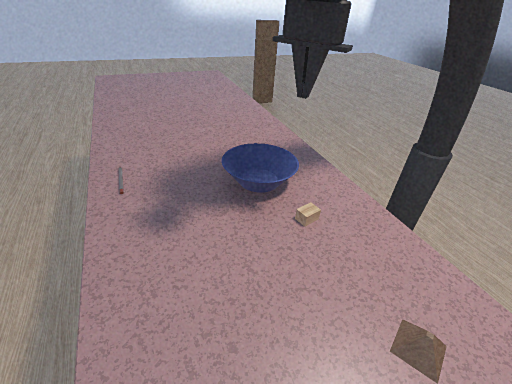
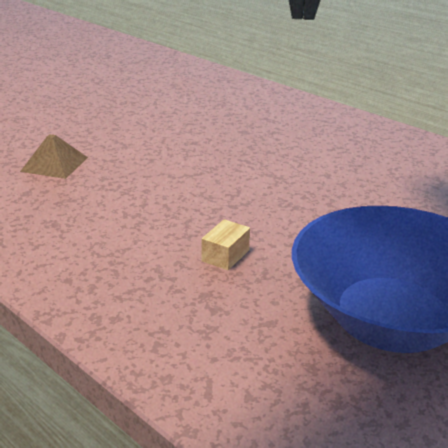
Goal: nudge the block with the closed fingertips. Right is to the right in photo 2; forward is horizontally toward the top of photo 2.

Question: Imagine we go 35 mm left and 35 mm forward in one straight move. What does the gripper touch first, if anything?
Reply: Nothing
